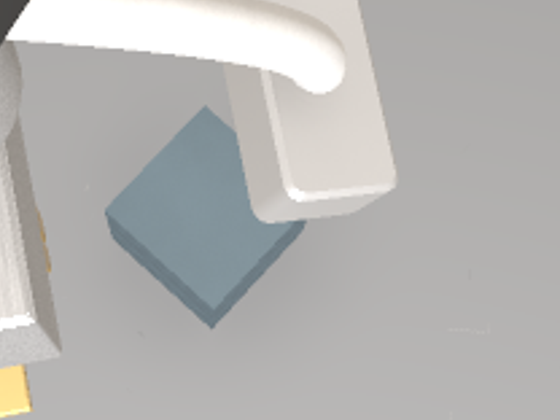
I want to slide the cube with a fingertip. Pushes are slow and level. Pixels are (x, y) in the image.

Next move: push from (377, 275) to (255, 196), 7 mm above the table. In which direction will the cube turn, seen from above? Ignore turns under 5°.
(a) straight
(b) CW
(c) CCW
c

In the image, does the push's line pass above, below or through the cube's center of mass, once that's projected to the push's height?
Above it

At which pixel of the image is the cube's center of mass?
(208, 221)

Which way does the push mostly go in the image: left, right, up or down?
left
